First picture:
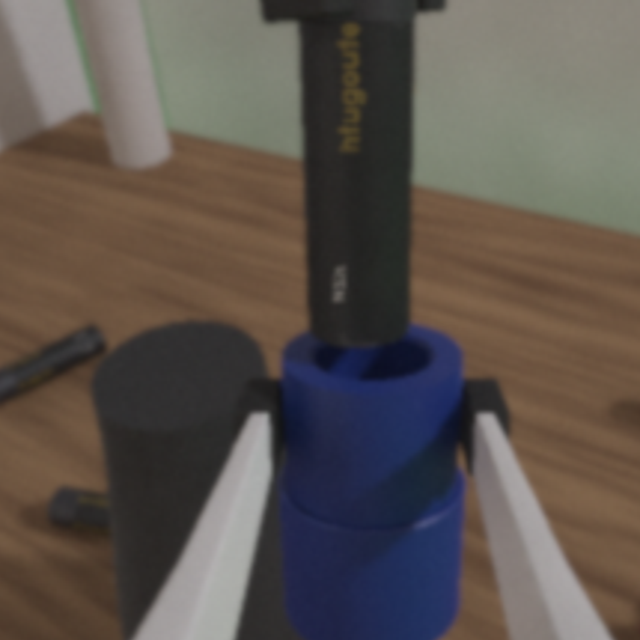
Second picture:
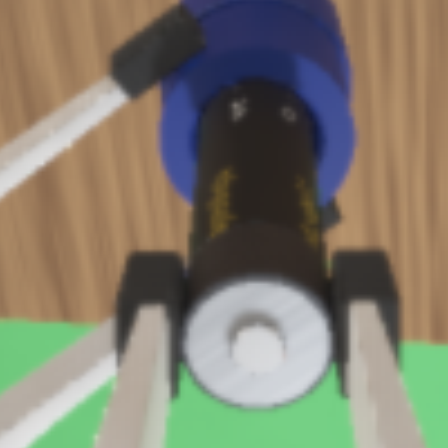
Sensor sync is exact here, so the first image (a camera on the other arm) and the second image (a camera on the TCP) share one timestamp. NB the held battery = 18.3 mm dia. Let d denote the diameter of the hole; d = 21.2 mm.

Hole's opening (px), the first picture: [372, 353]
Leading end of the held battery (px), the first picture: [358, 328]
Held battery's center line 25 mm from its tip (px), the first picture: [358, 190]
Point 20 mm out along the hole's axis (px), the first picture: [372, 245]
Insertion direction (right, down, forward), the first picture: [0.00, 0.92, 0.39]
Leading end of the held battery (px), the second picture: [255, 135]
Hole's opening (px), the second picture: [257, 141]
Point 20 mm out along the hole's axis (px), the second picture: [257, 190]
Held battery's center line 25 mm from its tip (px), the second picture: [256, 199]
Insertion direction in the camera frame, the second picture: [-0.01, -0.40, 0.91]
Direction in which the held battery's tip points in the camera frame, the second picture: [-0.01, -0.40, 0.91]
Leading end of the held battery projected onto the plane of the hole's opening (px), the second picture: [255, 125]
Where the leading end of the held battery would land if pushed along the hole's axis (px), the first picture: [359, 350]

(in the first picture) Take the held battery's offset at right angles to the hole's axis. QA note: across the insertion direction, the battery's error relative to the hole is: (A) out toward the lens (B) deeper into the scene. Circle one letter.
B

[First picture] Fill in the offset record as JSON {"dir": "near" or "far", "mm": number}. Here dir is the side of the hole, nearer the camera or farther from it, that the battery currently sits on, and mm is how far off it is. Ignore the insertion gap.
{"dir": "far", "mm": 1.4}

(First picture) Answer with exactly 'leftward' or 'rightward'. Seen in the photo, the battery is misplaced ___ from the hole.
leftward
